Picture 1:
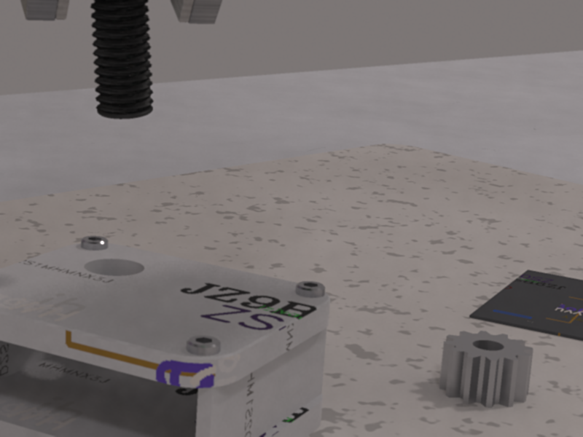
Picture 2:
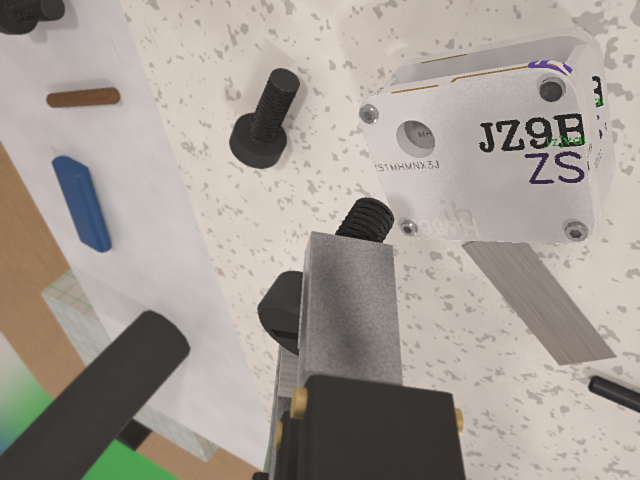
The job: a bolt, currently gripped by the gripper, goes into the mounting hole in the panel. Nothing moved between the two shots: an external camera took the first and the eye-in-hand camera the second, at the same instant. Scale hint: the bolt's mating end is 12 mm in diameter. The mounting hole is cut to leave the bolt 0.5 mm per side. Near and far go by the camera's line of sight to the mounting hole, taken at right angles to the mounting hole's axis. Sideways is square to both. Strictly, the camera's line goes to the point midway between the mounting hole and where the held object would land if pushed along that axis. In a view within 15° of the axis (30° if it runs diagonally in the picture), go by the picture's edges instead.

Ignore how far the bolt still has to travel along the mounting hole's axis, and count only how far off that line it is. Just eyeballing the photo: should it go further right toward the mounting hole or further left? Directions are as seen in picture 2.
It should go further left.

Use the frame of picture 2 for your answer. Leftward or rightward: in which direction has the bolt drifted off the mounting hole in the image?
Rightward

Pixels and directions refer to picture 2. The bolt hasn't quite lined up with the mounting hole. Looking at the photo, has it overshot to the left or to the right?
It has overshot to the right.

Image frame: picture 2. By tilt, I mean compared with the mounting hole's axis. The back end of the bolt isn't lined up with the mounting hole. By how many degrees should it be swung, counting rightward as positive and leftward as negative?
-6°

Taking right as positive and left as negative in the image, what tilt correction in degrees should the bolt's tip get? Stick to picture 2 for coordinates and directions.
6°

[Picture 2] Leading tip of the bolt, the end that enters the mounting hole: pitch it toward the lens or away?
Away

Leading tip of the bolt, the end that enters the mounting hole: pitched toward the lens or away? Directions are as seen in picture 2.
Toward the lens

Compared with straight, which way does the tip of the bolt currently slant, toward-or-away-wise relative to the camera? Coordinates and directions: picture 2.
Toward the camera
